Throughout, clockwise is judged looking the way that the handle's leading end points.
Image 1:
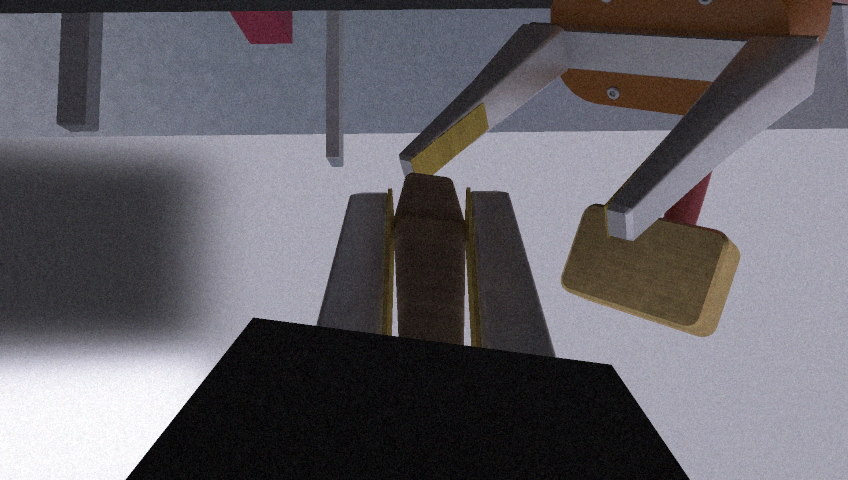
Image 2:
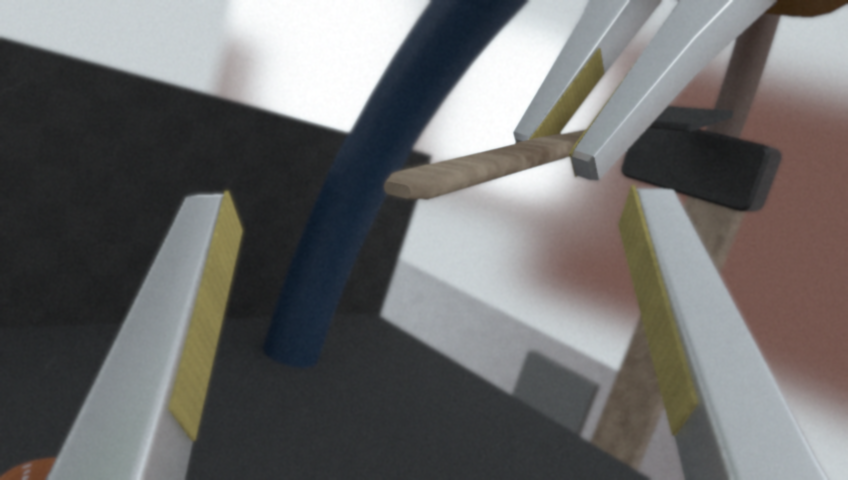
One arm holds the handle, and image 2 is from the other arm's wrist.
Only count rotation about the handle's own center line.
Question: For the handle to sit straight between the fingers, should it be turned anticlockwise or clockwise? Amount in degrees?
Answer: 9 deg anticlockwise
